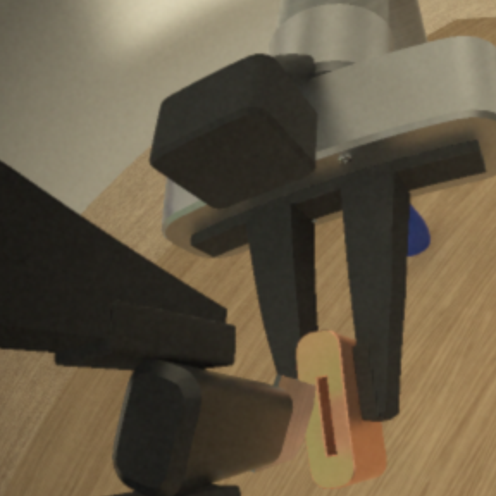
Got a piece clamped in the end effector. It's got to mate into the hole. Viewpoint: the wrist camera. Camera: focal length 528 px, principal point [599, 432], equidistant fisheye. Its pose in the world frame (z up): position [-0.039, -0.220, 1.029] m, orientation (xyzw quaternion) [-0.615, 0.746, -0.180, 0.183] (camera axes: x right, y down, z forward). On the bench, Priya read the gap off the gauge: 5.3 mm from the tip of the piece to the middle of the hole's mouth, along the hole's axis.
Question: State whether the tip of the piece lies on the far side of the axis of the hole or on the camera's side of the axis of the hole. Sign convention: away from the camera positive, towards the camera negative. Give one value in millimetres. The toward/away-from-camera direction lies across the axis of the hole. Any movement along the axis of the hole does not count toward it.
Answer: 4.3
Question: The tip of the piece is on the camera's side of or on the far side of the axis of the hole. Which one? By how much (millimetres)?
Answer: 4.3 mm to the far side
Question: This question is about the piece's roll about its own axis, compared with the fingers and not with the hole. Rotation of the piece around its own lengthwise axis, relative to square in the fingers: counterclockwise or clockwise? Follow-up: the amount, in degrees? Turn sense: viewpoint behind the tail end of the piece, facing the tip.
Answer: 20 degrees clockwise
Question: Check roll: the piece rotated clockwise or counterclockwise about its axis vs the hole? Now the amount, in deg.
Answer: 26 degrees clockwise
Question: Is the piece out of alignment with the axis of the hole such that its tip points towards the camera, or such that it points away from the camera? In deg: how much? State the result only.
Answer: 16 degrees away
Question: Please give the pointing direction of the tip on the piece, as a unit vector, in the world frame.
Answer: [0.55, 0.28, -0.79]
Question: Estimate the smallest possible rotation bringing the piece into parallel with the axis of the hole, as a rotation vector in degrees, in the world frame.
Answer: [-14, 4, -8]
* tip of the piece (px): [308, 421]
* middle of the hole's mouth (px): [326, 416]
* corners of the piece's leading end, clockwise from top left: [311, 405], [313, 405], [304, 437], [302, 436]
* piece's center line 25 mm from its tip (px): [290, 422]
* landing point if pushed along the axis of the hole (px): [315, 421]
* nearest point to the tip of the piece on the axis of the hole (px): [319, 416]
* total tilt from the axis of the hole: 16 degrees
